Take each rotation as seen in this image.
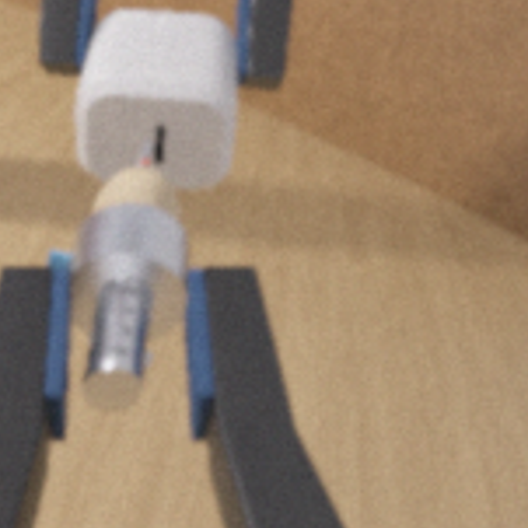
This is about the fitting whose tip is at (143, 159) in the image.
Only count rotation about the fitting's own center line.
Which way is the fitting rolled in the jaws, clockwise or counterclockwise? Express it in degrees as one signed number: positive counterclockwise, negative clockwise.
-11.0

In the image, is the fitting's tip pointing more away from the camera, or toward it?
Away

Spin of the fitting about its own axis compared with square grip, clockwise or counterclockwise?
Clockwise
